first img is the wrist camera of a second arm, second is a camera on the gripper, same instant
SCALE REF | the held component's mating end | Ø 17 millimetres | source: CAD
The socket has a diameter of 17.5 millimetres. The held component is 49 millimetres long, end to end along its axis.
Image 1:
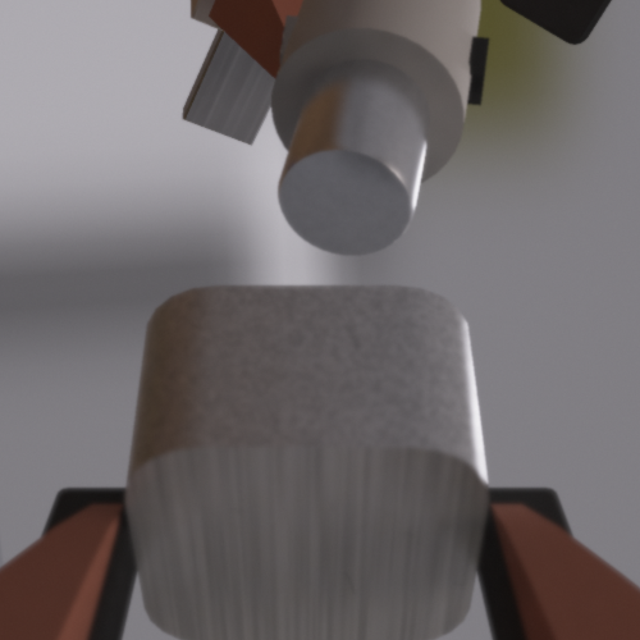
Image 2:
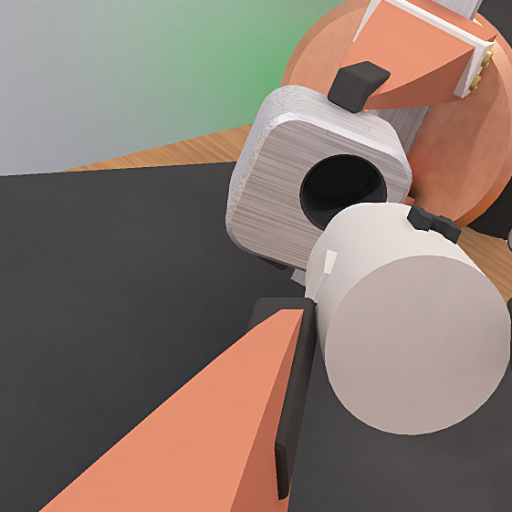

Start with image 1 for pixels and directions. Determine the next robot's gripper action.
Swing the held component's rear end 10 deg left, pivoting on its tip. Move the held component 1.1 mm left and 2.0 mm away from the camera. Then push it straight in.
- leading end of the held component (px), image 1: (344, 204)
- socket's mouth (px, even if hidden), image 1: (339, 366)
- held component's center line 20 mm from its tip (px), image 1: (367, 112)
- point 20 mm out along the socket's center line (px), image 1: (336, 245)
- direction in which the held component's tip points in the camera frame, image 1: [-0.17, 0.70, -0.69]
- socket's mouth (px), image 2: (343, 195)
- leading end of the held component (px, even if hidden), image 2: (365, 245)
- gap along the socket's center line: 25.2 mm
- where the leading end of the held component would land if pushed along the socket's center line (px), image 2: (354, 194)
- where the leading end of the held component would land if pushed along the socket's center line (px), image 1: (349, 353)
